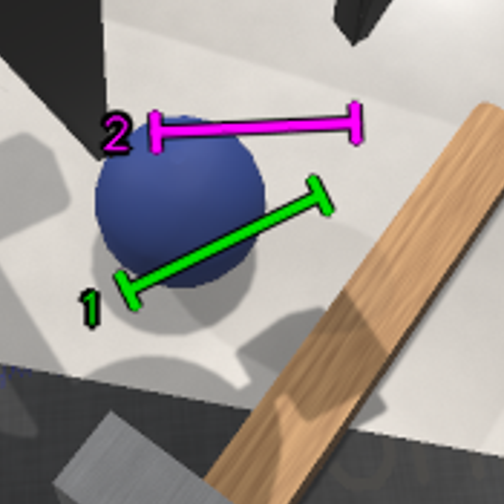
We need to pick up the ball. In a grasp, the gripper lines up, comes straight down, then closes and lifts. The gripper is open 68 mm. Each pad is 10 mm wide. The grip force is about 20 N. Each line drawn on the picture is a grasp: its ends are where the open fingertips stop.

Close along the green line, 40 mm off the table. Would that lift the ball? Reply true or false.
false
